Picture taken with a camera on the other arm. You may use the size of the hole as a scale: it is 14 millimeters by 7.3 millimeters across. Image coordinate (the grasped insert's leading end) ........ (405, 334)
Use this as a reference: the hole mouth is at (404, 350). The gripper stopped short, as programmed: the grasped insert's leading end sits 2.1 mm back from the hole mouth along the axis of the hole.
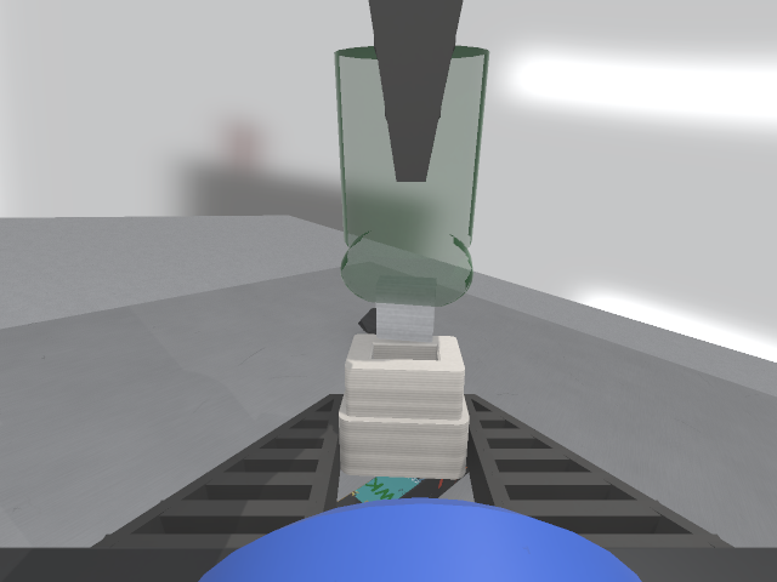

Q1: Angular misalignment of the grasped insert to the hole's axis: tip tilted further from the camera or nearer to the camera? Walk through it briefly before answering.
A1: If it were straight, the grasped insert would be seen about 67° from end-on
It's seen about 58° from end-on
Its rear end leans 67 - 58 = 9° nearer to the camera, so its tip points further from the camera
Final answer: further
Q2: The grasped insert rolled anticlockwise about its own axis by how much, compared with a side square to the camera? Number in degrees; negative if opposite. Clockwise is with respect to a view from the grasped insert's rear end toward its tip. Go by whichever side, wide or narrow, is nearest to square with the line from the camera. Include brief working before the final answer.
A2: Across its tip, its midline runs from (380, 332) to (431, 336)
Square to the camera, that would run from (379, 333) to (431, 334)
So it's rolled about 6° clockwise
Final answer: -6
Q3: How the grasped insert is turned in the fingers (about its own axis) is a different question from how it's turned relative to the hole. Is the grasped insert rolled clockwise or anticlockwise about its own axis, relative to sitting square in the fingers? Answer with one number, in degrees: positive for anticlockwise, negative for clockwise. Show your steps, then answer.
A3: Across its tip, its midline runs from (380, 332) to (431, 336)
Square in the fingers, that would run from (379, 333) to (431, 334)
So it's rolled about 6° clockwise
Final answer: -6
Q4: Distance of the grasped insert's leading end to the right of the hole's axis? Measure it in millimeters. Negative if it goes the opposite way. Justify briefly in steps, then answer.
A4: Tip at (405, 334), hole at (404, 350)
Gap along the axis ≈ 2.1 mm
Pushed straight in, it lands at (405, 342)
Its miss has a component of 0.6 px to the right
Scale that way ≈ 4.54 px/mm
Offset = 0.6 / 4.54 = 0.1 mm
Final answer: 0.1
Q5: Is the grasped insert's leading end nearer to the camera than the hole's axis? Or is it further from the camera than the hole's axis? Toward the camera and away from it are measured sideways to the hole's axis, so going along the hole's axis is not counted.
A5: further
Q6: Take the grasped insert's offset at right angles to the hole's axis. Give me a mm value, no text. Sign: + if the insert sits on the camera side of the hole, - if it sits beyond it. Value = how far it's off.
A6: -4.3
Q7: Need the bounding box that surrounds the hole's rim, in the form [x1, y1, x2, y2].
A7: [370, 343, 438, 359]
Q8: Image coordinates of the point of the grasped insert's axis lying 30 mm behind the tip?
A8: (408, 200)
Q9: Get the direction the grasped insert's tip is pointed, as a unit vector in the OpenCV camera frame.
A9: [0.00, 0.90, 0.44]
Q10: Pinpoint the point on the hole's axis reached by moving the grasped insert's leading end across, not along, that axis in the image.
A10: (404, 342)
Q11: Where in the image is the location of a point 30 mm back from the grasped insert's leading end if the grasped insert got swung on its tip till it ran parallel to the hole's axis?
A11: (408, 196)
